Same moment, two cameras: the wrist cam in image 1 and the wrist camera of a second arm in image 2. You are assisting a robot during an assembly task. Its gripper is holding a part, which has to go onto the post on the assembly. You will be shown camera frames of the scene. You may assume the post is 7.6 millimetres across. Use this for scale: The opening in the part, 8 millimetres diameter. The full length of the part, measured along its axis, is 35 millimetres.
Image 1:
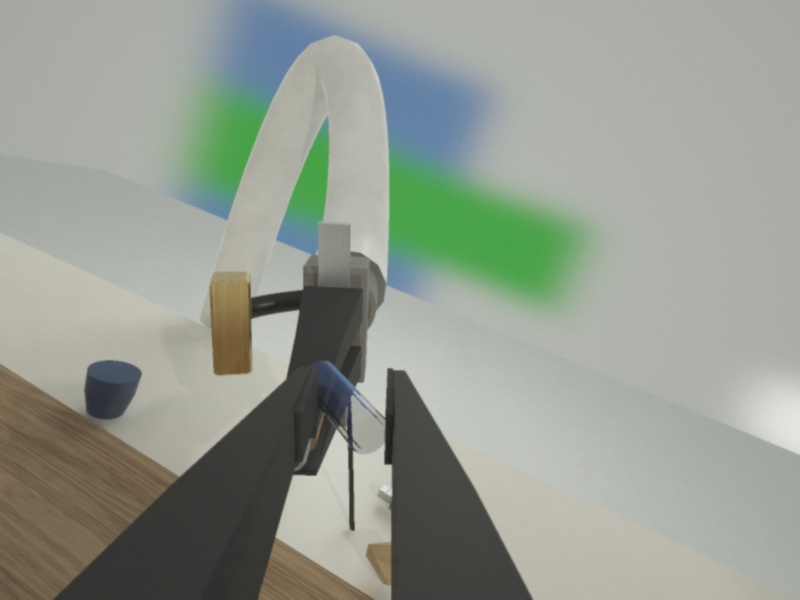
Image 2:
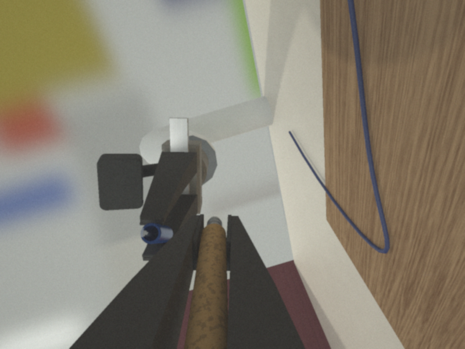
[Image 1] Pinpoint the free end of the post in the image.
(293, 463)
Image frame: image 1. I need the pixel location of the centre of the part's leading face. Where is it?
(319, 376)
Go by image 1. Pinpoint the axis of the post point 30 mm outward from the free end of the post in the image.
(271, 530)
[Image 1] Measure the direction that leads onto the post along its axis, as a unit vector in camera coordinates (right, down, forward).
[-0.03, -0.27, 0.96]
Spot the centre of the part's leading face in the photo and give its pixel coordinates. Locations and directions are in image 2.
(150, 233)
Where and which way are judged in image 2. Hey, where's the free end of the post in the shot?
(214, 221)
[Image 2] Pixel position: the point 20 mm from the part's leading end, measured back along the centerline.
(159, 233)
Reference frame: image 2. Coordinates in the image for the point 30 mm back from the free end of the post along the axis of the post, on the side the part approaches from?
(216, 200)
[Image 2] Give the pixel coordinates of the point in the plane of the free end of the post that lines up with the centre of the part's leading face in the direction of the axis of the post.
(148, 237)
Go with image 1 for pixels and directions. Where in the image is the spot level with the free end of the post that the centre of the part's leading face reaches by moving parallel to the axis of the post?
(321, 370)
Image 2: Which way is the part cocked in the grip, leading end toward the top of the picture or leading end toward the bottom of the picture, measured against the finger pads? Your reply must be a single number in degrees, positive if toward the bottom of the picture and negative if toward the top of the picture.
-28
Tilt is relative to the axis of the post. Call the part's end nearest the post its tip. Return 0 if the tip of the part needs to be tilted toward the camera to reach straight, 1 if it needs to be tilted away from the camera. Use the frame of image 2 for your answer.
1
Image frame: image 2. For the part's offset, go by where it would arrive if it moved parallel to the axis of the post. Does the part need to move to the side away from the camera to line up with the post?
No
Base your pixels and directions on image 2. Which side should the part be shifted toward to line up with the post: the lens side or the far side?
the lens side
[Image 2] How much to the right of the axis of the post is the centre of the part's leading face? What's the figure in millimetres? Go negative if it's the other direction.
-29.0
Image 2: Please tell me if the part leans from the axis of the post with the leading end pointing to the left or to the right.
left
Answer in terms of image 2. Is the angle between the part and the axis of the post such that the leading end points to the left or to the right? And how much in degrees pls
left, 8 deg
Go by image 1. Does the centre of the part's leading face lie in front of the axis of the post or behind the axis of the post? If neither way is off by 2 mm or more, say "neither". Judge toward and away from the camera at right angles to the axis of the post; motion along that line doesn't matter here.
in front
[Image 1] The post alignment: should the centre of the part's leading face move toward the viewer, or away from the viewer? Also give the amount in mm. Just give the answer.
away, 34.2 mm
